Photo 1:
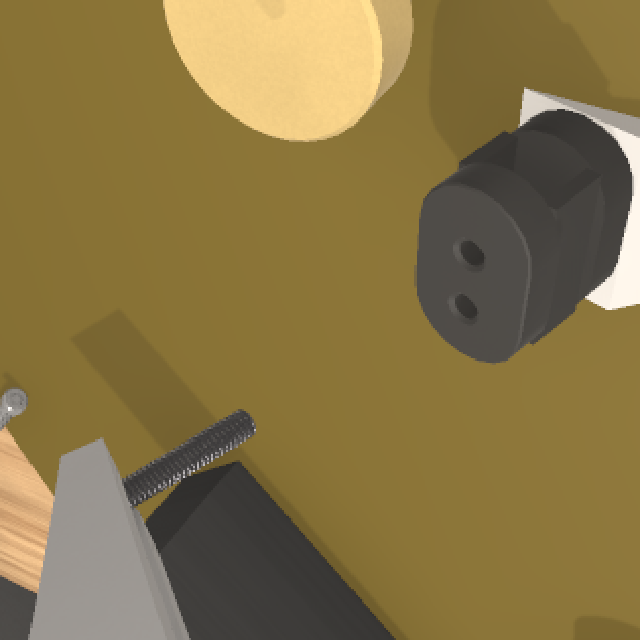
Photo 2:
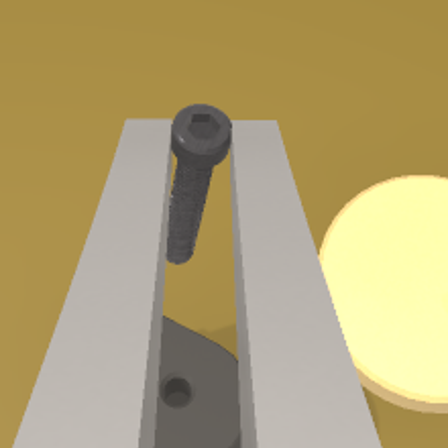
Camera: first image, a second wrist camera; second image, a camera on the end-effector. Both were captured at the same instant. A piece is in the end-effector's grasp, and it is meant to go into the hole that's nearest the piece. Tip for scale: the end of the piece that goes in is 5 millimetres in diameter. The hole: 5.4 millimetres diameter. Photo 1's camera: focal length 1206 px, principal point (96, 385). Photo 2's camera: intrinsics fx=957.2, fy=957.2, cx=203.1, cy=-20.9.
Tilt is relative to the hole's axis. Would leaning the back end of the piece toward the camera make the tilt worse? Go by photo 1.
Yes
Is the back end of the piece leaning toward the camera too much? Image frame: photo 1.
Yes
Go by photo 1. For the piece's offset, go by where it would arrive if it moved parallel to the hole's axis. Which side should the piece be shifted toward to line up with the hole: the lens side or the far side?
the far side
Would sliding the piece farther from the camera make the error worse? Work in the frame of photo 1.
No
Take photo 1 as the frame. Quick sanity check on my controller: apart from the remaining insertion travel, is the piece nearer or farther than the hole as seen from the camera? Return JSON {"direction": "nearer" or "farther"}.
{"direction": "nearer"}
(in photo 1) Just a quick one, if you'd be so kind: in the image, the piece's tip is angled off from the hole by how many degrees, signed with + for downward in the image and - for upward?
+5°
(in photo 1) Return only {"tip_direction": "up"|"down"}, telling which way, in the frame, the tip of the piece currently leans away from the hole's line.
{"tip_direction": "down"}
